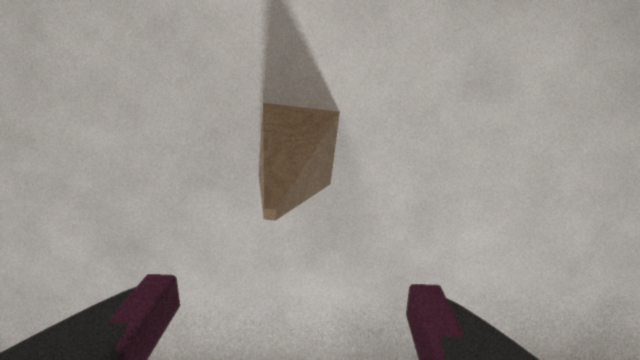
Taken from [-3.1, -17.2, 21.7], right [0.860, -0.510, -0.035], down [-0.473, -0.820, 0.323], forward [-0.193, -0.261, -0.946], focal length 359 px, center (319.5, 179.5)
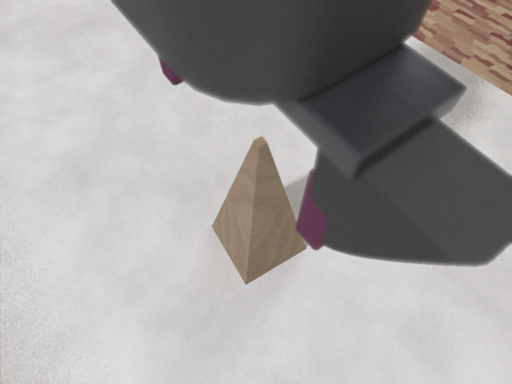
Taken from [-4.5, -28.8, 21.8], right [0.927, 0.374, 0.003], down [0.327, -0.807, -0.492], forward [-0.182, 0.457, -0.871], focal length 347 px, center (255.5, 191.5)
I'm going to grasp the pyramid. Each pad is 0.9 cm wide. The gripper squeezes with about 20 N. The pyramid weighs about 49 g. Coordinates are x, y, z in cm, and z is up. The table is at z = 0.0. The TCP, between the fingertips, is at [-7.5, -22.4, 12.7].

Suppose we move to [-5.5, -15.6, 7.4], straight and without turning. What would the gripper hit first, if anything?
Nothing

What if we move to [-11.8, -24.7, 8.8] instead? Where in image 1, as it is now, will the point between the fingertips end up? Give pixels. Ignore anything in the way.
[247, 319]

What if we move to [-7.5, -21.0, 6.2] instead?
[292, 184]

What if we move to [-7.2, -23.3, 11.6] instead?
[318, 290]

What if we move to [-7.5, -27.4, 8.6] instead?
[362, 319]

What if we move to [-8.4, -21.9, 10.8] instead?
[269, 260]

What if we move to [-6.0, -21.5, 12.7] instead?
[321, 252]

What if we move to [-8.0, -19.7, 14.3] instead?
[211, 263]
